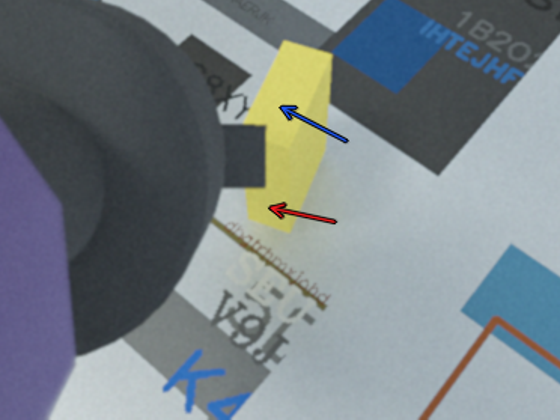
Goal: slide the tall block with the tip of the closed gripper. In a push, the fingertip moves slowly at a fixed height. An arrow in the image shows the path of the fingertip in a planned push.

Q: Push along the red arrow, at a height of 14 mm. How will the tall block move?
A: It slides, and turns clockwise by about 25° (seen from above).
